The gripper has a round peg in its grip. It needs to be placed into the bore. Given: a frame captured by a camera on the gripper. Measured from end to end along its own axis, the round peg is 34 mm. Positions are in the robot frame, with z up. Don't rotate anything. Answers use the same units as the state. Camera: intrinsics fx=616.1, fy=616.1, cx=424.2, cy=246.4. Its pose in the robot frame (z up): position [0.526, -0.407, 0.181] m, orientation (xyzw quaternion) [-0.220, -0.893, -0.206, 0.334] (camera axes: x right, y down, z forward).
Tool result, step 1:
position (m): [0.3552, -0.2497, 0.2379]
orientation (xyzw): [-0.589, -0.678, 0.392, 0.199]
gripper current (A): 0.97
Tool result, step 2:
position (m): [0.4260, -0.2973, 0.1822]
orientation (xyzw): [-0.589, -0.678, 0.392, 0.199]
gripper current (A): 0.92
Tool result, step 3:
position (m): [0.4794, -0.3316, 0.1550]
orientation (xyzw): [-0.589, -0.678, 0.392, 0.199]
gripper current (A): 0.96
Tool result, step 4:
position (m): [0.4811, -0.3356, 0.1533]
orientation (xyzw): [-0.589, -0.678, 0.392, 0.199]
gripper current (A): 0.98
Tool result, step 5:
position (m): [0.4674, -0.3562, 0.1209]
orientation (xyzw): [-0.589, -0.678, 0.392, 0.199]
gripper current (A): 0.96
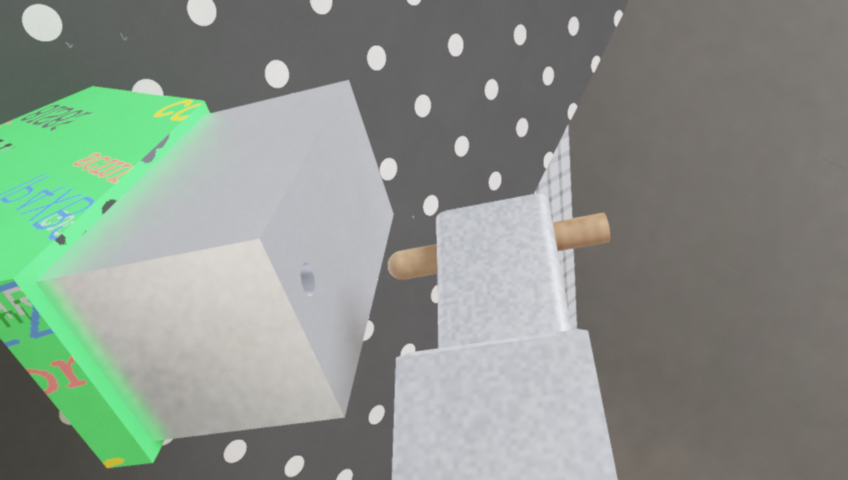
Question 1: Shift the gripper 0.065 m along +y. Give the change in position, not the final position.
[0.0000, 0.0650, 0.0000]
